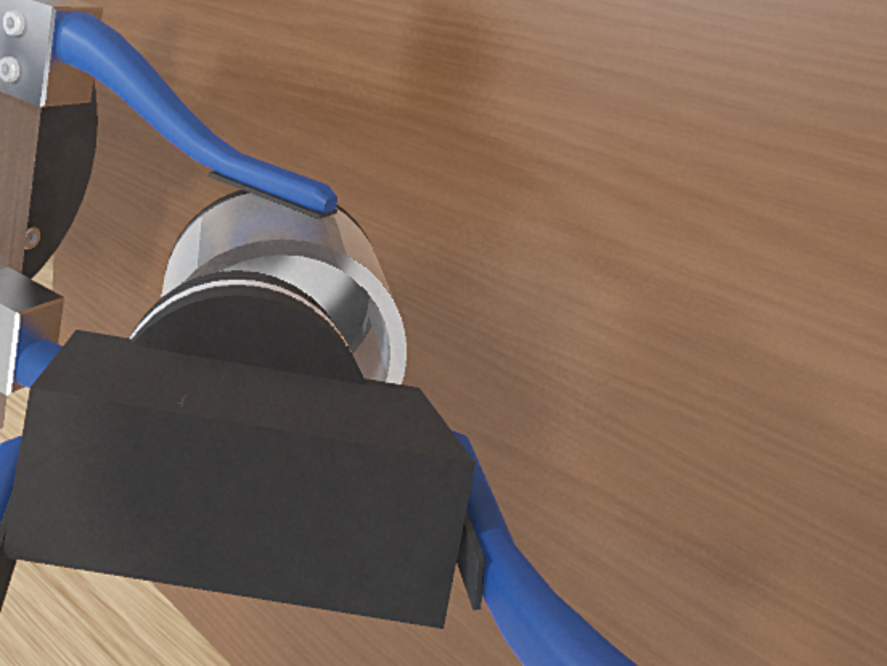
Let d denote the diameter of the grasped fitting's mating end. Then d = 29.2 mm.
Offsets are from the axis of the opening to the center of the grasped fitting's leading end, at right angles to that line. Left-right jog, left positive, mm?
-6.0 mm

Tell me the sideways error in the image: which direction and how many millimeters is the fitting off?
Left, 6.0 mm

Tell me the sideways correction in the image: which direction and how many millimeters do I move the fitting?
Right, 6.0 mm

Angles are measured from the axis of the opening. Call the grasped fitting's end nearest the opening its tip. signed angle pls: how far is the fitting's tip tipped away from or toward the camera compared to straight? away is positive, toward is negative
+14°

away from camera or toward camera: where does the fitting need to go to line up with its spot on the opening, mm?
away from camera, 1.0 mm

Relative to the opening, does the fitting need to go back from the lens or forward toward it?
Back from the lens, 1.0 mm.
